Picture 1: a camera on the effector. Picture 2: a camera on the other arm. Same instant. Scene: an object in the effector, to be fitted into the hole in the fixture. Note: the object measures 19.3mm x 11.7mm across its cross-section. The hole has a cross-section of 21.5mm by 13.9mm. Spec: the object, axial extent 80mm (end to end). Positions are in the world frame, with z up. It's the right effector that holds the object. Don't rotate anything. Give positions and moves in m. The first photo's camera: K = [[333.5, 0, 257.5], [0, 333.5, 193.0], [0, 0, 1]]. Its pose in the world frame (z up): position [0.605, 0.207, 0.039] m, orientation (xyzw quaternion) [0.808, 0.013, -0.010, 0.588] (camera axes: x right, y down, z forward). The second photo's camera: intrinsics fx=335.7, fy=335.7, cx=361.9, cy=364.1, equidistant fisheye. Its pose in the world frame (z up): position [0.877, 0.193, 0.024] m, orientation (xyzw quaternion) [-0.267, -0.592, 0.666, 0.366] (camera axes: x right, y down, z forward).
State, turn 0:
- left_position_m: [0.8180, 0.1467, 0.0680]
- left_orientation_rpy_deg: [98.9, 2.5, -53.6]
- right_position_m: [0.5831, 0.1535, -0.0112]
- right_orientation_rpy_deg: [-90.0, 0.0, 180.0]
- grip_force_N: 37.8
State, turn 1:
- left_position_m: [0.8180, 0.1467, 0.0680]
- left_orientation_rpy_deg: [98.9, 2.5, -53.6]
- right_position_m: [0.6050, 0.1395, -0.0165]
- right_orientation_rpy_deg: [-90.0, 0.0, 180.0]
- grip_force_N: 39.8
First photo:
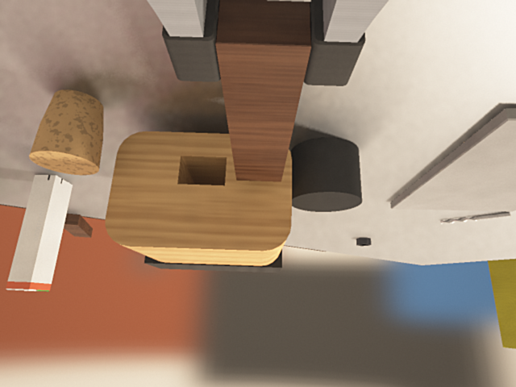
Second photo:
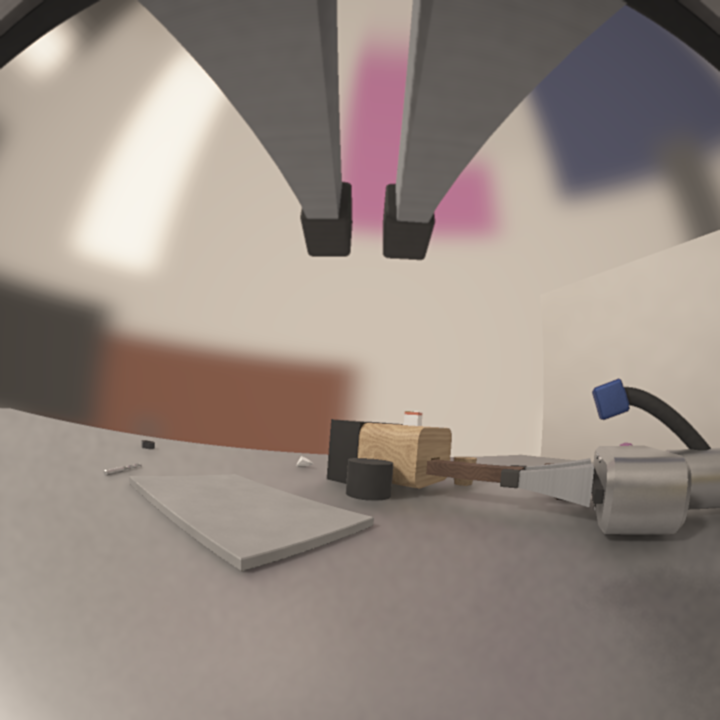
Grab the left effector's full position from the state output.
[0.8180, 0.1467, 0.0680]
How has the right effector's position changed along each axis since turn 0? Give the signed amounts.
[0.0219, -0.0140, -0.0053]
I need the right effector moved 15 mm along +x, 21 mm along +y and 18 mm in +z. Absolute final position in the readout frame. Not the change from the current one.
[0.6200, 0.1605, 0.0015]
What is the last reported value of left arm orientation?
[98.9, 2.5, -53.6]
